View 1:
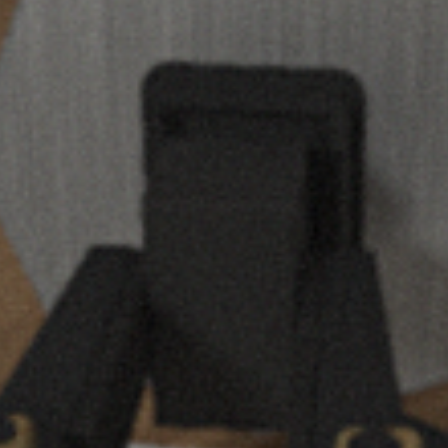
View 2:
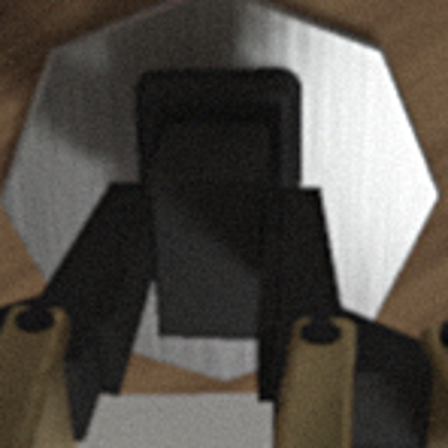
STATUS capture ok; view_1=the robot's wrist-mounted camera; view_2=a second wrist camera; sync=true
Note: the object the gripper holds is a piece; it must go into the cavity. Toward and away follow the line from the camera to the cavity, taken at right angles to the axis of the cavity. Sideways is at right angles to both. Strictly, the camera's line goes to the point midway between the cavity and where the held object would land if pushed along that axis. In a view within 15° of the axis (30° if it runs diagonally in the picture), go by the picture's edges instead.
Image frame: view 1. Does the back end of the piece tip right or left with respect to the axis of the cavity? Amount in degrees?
Right, 5.3 deg
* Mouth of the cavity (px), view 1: [245, 231]
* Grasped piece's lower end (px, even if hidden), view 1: [239, 245]
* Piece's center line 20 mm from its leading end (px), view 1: [223, 321]
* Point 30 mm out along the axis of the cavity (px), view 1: [193, 343]
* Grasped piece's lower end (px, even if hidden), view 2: [220, 201]
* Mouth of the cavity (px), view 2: [220, 191]
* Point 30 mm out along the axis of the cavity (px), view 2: [223, 281]
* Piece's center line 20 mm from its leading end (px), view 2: [209, 260]
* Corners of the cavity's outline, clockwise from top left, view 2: [164, 110], [273, 109], [273, 264], [171, 266]
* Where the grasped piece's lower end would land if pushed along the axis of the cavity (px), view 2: [220, 191]
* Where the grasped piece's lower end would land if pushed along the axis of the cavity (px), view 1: [245, 231]
